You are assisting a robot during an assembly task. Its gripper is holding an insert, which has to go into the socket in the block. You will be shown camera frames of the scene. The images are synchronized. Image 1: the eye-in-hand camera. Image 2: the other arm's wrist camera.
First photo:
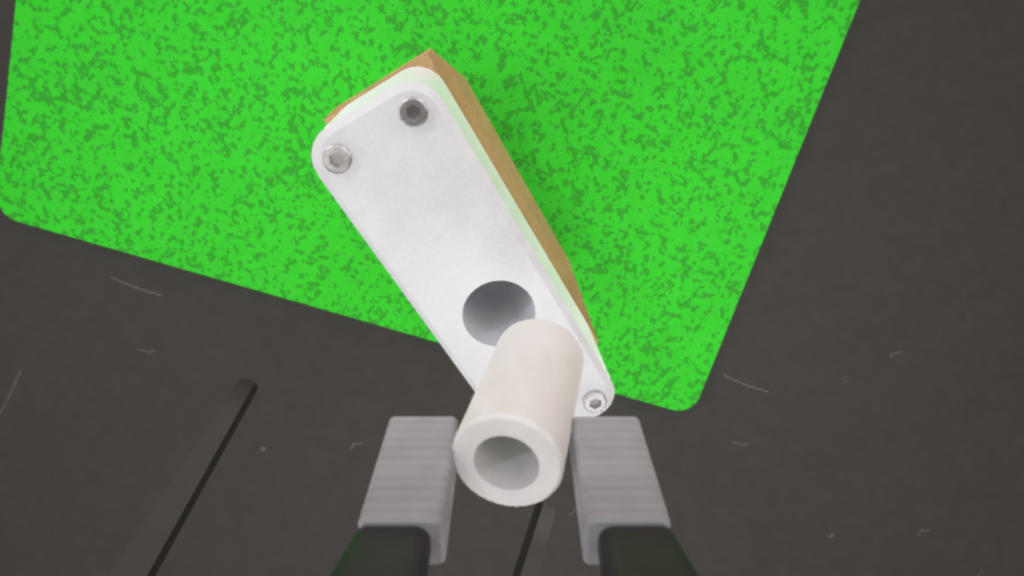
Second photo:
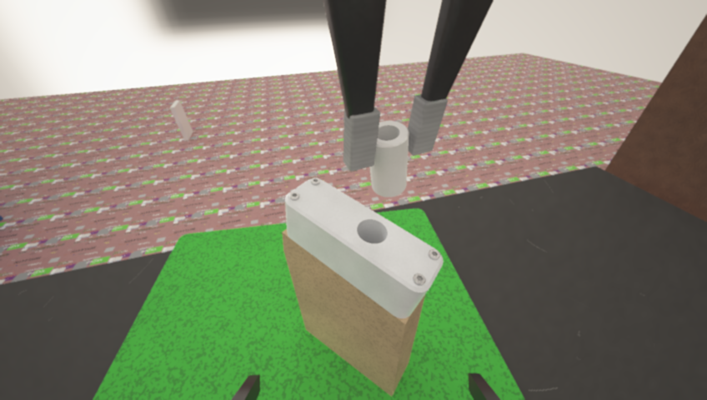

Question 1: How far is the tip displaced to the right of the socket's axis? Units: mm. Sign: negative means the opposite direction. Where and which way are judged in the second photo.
1.0

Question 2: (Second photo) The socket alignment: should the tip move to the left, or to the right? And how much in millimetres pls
1.0 mm left

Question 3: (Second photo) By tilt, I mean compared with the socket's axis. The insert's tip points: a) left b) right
b

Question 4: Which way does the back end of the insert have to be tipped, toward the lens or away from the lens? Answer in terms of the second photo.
Away from the lens

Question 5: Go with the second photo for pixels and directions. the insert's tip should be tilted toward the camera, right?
yes

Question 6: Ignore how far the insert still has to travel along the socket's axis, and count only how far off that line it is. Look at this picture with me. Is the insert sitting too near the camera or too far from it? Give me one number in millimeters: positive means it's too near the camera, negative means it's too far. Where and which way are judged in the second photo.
-6.6 mm

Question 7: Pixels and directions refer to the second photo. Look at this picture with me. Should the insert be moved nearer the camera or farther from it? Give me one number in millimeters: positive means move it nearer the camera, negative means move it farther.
+6.6 mm
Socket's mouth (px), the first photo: [499, 314]
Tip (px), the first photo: [539, 358]
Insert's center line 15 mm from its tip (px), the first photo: [523, 408]
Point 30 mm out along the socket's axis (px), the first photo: [511, 393]
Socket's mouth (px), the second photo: [372, 231]
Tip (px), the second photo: [388, 183]
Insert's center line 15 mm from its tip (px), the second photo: [388, 158]
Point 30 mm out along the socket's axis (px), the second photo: [385, 186]
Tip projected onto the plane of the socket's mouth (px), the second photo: [377, 222]
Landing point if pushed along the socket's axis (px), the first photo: [523, 294]

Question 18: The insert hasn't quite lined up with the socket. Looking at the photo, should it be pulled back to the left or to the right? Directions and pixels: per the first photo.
It should be pulled back to the left.
